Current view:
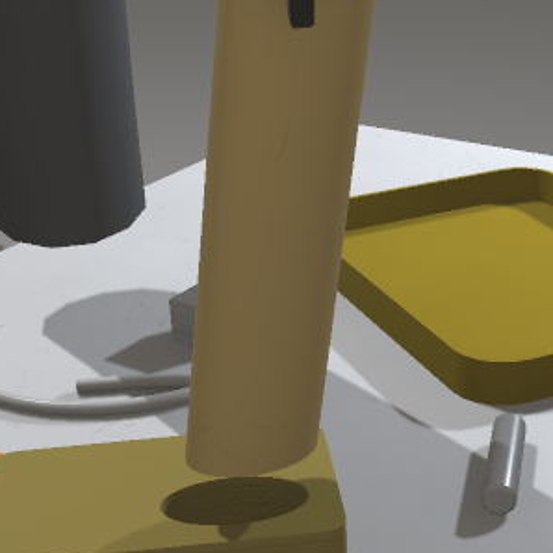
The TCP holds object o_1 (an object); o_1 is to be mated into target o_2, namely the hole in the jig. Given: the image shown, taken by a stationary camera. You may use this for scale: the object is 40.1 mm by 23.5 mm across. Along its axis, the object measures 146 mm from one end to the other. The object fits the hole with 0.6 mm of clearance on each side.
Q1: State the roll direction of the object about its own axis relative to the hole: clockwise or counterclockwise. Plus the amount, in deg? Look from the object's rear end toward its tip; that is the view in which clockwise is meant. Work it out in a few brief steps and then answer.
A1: Across its tip, its midline runs from (189, 466) to (312, 432)
Matched to the hole, that would run from (179, 447) to (324, 450)
So it's rolled about 28° counterclockwise
Final answer: counterclockwise, 28°
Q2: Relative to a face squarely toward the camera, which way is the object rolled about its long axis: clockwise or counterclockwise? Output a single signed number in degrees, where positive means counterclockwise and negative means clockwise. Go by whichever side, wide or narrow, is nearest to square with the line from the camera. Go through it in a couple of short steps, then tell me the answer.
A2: Across its tip, its midline runs from (189, 466) to (312, 432)
Square to the camera, that would run from (180, 441) to (324, 456)
So it's rolled about 35° counterclockwise
Final answer: +35
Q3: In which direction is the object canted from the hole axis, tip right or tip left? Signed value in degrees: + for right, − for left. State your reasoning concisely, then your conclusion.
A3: Tip at (252, 449)
50 mm back along its center line: (269, 284)
If it were straight, that would be at (240, 279)
The difference has a component of 28.4 px right
At about 3.93 px/mm, that's 28.4 / 3.93 = 7.2 mm
Its rear end leans asin(7.2 / 50) = 8° that way, so its tip points left
Final answer: -8
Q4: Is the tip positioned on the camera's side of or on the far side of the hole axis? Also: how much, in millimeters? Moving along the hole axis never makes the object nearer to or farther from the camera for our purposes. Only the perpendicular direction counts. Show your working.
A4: Tip at (252, 449), hole at (234, 500)
Gap along the axis ≈ 14.5 mm
Pushed straight in, it lands at (255, 494)
Its miss has a component of 4.3 px away from the camera
Scale that way ≈ 1.91 px/mm
Offset = 4.3 / 1.91 = 2.3 mm
Final answer: far side, 2.3 mm
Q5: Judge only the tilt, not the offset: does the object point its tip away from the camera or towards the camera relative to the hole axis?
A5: away
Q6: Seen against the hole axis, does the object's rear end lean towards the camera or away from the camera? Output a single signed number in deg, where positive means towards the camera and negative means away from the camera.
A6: +4
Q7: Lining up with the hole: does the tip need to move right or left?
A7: left
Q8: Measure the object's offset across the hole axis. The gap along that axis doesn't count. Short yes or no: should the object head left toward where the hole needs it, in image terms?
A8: Yes
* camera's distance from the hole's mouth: 38.4 cm
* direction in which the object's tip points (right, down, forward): [-0.11, 0.85, 0.52]
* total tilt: 9°
